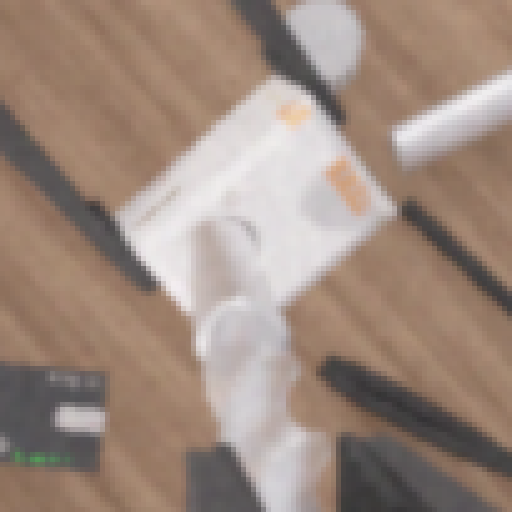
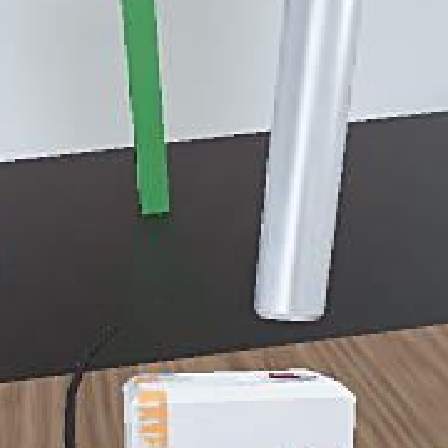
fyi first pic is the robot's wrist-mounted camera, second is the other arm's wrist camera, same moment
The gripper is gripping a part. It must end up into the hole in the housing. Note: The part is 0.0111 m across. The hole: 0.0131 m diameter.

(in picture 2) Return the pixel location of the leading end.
(287, 317)

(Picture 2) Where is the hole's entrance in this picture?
(276, 378)

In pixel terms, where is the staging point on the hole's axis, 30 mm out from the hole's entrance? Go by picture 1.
(262, 302)

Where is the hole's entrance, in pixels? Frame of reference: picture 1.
(226, 257)

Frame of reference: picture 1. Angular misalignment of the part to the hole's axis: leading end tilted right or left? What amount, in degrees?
Right, 6°

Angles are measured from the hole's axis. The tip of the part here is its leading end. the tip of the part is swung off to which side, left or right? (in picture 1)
right

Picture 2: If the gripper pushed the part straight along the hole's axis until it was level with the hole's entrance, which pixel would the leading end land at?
(286, 380)

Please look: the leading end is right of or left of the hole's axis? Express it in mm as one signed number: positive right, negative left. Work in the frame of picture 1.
-3.2

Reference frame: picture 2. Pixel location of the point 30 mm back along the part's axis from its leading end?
(311, 107)

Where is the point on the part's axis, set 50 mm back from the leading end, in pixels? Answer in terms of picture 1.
(242, 341)

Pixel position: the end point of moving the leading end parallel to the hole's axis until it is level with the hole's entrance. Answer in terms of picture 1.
(206, 238)

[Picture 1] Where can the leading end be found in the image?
(217, 252)

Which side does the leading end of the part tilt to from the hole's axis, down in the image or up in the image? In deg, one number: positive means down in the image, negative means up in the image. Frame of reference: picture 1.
0

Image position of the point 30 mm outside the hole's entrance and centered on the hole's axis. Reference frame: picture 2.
(280, 185)

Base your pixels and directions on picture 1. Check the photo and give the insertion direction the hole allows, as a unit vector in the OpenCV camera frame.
[-0.13, -0.40, 0.91]

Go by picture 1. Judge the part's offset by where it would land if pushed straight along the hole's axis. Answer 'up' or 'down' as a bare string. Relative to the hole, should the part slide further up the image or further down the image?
down

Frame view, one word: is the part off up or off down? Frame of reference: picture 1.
up
